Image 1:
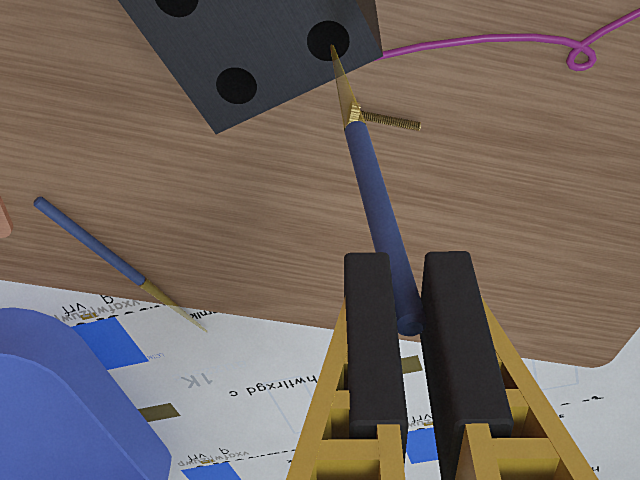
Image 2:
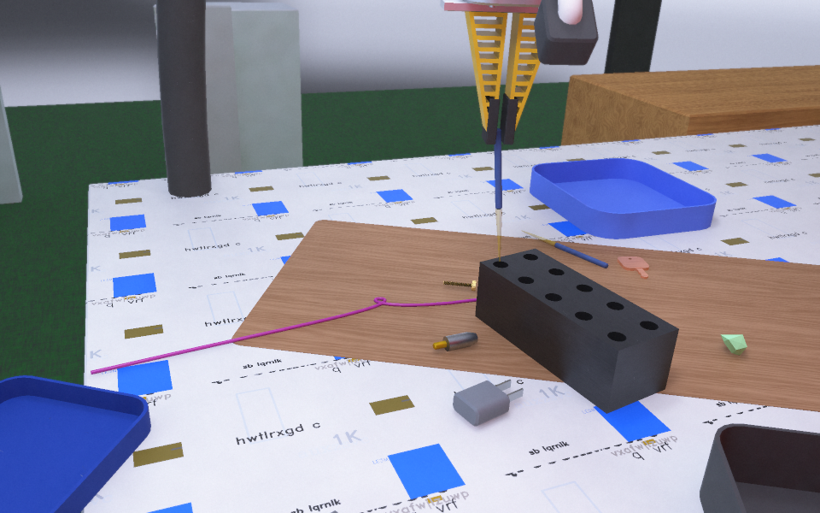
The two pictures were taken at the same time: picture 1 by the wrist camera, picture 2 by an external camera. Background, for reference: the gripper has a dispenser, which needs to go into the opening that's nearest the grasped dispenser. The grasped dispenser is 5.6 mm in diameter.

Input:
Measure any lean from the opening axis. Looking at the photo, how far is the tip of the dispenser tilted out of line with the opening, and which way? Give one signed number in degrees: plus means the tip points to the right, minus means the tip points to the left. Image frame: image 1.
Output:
-6°
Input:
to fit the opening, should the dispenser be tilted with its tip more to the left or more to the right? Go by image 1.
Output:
right
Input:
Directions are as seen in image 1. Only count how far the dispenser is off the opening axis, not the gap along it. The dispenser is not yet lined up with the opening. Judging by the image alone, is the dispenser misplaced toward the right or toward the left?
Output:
Toward the right
